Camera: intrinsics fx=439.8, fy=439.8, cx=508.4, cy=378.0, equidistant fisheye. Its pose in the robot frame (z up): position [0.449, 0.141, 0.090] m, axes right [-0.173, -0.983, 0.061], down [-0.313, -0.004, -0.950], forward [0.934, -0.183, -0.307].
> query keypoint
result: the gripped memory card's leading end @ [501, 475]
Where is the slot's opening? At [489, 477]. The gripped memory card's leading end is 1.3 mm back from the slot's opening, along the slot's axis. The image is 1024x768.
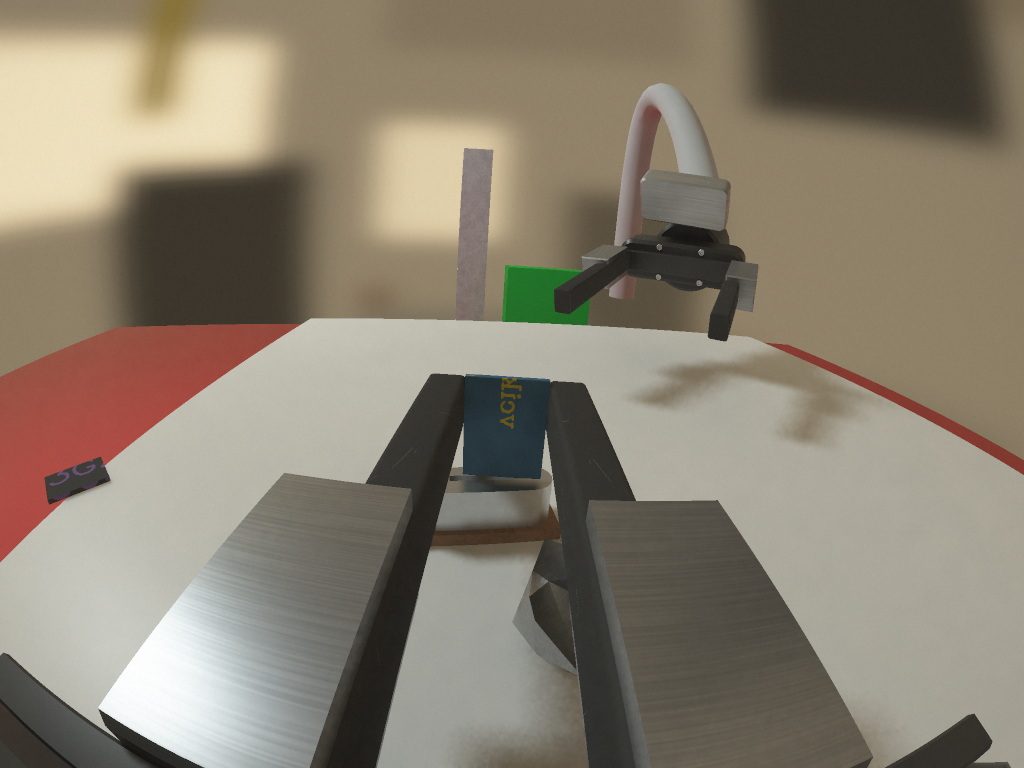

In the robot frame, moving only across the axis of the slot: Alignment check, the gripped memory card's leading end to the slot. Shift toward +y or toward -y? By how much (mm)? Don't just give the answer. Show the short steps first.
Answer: Move to the right ≈ -3.7 mm, along [-0.17, -0.98, 0.00]
Move further from the camera ≈ 0.7 mm, along [0.98, -0.17, 0.00]
y: -3.7 × -0.98 + 0.7 × -0.17 = 3.5 mm
Answer: +y, 3.5 mm
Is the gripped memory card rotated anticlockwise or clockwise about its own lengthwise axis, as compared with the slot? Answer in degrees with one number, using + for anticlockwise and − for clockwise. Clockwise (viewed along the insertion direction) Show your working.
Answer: Across its lower end, its midline runs from [463, 472] to [540, 477]
Matched to the slot, that would run from [462, 476] to [539, 474]
So it's rolled about 11° clockwise
Answer: -11
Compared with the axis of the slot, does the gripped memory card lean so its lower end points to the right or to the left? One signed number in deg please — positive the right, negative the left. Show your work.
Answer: Lower end at [501, 475]
30 mm back along its center line: [507, 383]
If it were straight, that would be at [507, 383]
The difference has a component of 0.0 px to the right
At about 3.53 px/mm, that's 0.0 / 3.53 = 0.0 mm
Its rear end leans asin(0.0 / 30) = 0° that way
Answer: 0
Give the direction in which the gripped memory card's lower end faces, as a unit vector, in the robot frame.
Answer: [0.00, 0.00, -1.00]
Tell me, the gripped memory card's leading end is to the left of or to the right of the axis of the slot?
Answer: Right
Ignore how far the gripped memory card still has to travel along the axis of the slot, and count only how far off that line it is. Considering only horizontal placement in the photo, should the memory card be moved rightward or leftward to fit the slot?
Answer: It should be moved leftward.
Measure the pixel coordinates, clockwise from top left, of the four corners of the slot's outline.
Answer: [449, 475], [527, 473], [529, 478], [449, 480]
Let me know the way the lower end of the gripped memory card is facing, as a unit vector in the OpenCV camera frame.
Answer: [-0.06, 0.95, 0.31]
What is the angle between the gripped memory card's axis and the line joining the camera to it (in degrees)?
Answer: 59°
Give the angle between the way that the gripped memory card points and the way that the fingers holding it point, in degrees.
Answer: 90°
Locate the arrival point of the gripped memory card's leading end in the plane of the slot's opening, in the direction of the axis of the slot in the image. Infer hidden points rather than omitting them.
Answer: [501, 479]
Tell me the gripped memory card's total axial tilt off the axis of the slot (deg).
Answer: 0°
